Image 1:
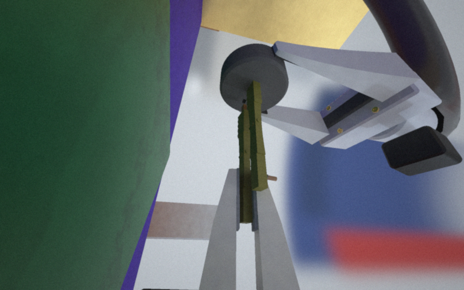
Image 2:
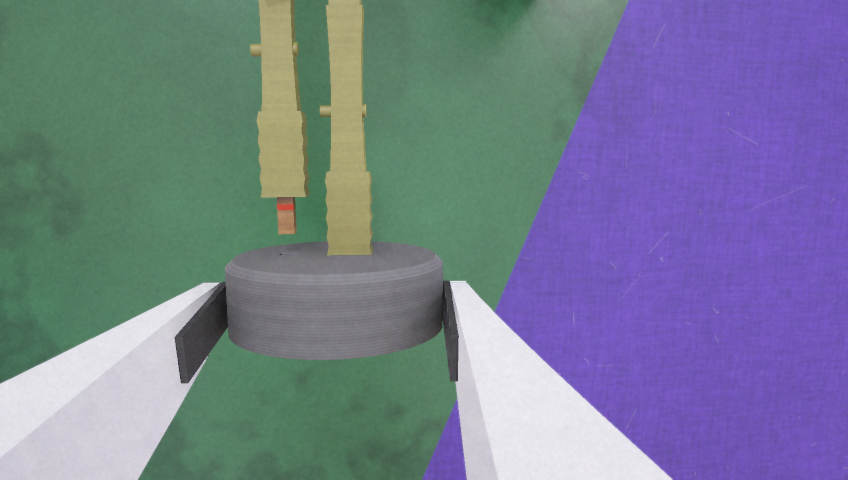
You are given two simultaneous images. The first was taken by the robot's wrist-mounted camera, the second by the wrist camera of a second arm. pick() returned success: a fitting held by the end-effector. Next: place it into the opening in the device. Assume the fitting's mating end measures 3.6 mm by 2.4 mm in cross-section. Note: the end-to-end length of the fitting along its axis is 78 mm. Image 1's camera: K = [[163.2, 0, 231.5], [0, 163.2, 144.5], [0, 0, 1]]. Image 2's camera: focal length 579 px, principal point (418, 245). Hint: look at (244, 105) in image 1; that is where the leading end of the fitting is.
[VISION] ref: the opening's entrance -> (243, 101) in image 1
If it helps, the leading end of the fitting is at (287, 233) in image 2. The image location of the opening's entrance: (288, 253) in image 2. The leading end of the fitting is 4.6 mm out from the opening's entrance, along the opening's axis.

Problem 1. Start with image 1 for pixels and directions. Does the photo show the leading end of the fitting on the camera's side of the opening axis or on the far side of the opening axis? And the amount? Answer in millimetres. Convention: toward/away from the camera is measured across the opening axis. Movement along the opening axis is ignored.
0.0 mm

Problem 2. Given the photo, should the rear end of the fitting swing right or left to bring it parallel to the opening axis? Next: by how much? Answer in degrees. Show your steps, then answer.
Tip at (244, 105)
50 mm back along its center line: (244, 169)
If it were straight, that would be at (245, 168)
The difference has a component of 0.6 px left
At about 1.73 px/mm, that's 0.6 / 1.73 = 0.3 mm
Its rear end leans asin(0.3 / 50) = 0° that way
So: 0 deg

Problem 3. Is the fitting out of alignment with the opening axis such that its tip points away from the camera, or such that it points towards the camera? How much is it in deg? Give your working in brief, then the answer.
If it were straight, the fitting would be seen about 45° from end-on
It's seen about 46° from end-on
Its rear end leans 46 - 45 = 1° away from the camera, so its tip points towards the camera
So: 1 deg towards

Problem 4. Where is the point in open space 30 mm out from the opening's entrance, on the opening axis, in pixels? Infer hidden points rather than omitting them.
(244, 134)

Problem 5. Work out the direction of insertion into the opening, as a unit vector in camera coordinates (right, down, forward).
[0.02, -0.85, 0.52]

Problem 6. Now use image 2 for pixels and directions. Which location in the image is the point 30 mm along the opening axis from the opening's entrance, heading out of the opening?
(283, 118)

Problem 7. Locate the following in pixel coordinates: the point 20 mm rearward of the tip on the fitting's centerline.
(283, 143)

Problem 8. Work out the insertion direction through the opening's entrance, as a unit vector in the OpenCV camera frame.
[0.00, 0.99, 0.15]

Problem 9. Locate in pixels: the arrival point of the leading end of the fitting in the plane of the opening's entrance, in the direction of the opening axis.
(288, 253)

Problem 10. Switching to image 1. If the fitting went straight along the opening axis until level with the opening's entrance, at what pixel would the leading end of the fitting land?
(243, 101)
